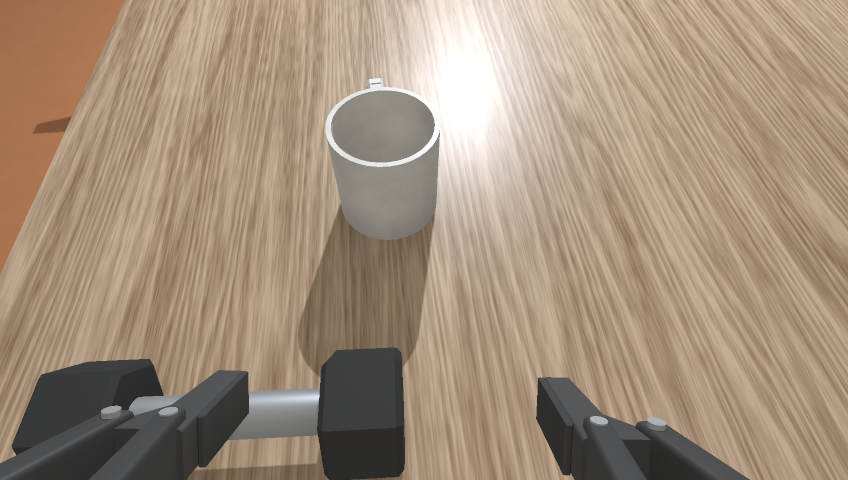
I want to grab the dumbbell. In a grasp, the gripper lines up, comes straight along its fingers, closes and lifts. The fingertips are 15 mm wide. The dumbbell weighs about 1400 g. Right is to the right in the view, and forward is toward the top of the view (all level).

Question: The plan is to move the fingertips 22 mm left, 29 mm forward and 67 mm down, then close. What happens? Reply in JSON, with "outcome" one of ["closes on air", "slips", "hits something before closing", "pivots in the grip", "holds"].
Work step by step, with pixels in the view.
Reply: Open fingertips: (256, 373) and (455, 377)
Their height above the table: 62 mm
Way in: clear.
The fingers overlap it by 2 mm from their tips.
They meet a corner or a slope.
That's too steep for friction to hold.
Answer: {"outcome": "slips"}

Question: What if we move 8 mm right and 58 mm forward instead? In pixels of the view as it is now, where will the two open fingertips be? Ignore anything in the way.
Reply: (298, 248) and (537, 253)

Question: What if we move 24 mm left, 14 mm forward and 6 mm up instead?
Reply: (183, 344) and (466, 350)

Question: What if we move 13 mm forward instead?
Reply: (256, 354) and (531, 360)

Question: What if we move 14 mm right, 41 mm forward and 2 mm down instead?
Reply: (307, 289) and (556, 295)
